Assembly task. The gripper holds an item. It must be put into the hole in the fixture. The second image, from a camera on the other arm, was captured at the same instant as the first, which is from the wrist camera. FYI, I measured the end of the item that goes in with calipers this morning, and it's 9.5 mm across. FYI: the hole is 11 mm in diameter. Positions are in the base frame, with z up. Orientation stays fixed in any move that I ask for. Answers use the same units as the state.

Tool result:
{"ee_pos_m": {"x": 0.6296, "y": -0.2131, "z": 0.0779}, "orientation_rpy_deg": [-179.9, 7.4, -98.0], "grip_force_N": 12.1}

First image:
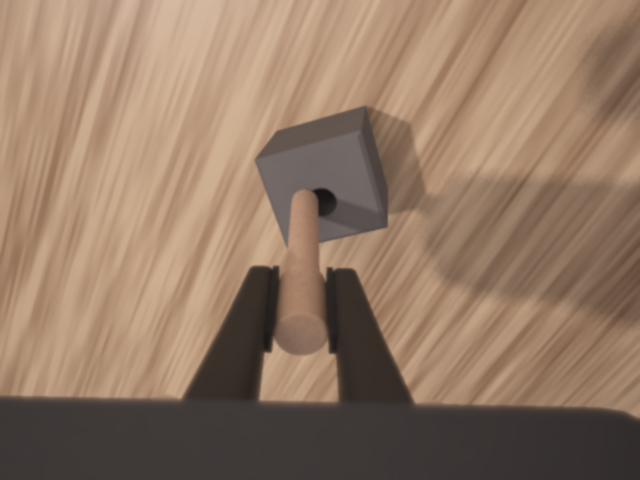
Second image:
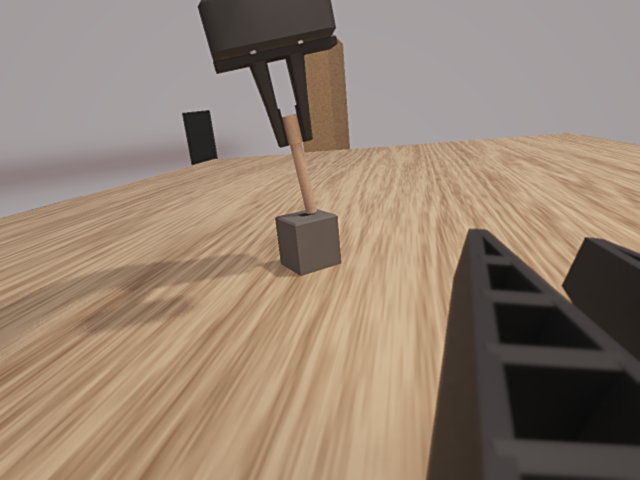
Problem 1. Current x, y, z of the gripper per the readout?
{"x": 0.6296, "y": -0.2131, "z": 0.0779}
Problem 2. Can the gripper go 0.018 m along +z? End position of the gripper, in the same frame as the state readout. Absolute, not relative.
{"x": 0.6296, "y": -0.2131, "z": 0.0959}
